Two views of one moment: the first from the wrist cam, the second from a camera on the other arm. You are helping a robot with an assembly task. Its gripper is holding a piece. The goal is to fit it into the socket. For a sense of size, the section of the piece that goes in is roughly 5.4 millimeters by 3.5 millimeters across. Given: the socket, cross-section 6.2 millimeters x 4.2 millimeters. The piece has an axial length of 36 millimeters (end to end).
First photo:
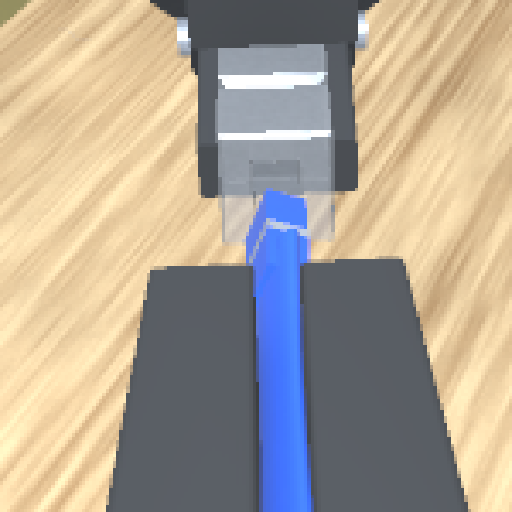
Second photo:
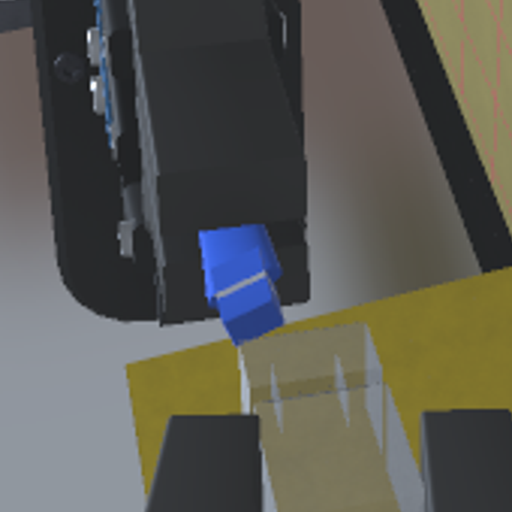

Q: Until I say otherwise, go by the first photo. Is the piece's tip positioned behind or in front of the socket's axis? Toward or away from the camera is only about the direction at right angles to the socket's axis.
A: in front
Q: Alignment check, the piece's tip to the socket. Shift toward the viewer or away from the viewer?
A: away
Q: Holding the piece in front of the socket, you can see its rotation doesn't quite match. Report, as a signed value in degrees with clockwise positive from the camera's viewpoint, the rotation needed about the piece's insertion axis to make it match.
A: -21 degrees
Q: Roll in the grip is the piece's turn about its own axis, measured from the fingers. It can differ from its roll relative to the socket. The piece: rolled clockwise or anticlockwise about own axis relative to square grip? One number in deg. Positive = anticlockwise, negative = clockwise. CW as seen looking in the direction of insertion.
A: -21
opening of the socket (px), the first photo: [276, 190]
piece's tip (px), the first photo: [275, 217]
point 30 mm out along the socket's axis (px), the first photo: [287, 471]
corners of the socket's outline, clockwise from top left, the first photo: [251, 163], [299, 161], [301, 218], [254, 220]
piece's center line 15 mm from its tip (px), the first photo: [280, 354]
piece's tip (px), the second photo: [253, 324]
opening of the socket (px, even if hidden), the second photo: [303, 372]
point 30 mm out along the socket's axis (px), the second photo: [254, 195]
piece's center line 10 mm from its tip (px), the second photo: [239, 263]
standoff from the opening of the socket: 0.8 cm
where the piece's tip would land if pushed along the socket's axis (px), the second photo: [266, 375]
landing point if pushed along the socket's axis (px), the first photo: [273, 158]
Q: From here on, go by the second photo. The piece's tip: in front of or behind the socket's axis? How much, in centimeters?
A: 0.1 cm in front
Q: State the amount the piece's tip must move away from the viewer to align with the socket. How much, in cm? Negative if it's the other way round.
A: 0.1
